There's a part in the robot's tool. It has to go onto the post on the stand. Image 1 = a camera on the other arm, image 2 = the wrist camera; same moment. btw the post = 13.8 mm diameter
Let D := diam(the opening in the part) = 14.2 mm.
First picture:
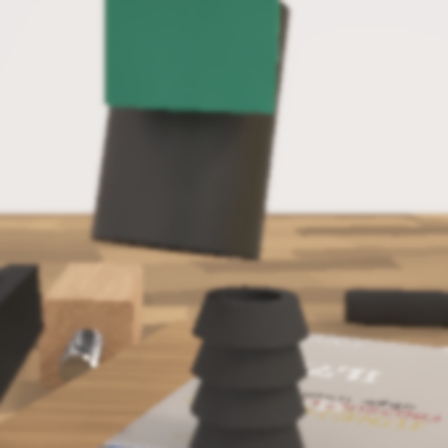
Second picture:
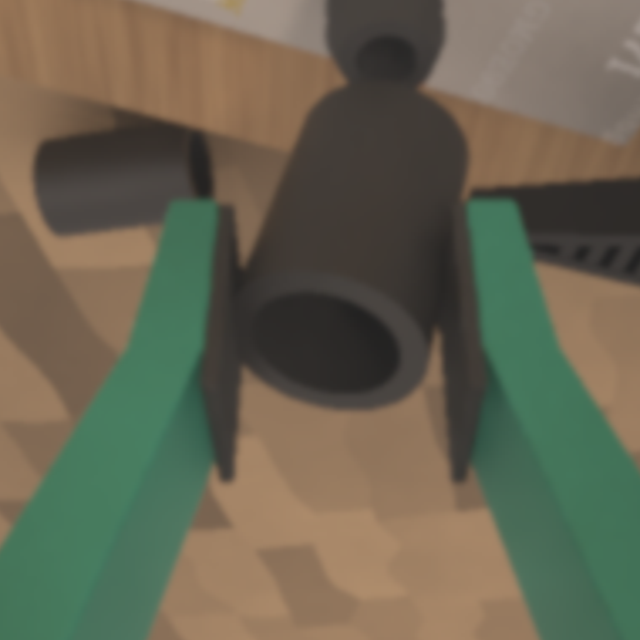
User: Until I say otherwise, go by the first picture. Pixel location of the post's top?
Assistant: [252, 295]
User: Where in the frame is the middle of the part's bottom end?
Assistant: [175, 250]
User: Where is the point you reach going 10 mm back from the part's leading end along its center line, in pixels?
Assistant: [187, 164]
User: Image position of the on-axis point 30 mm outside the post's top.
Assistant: [261, 32]
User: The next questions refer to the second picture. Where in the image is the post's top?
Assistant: [386, 60]
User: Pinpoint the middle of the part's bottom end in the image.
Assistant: [384, 150]
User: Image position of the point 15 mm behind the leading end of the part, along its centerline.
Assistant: [357, 240]
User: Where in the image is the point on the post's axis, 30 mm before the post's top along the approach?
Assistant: [397, 276]
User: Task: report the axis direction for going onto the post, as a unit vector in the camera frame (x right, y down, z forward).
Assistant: [0.00, -0.76, 0.65]
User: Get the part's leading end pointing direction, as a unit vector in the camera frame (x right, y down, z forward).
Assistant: [0.22, -0.67, 0.70]
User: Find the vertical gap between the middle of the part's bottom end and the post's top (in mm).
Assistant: 5.0
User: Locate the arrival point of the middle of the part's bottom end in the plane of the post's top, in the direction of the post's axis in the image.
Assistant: [383, 120]
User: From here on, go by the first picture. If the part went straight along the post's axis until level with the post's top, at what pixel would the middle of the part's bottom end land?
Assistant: [174, 293]
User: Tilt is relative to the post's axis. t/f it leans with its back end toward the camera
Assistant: false
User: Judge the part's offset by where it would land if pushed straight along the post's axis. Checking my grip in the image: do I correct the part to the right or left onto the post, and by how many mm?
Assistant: Right, 8.8 mm
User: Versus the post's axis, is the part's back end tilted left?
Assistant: No
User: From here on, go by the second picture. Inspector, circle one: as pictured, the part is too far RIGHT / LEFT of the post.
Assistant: Left
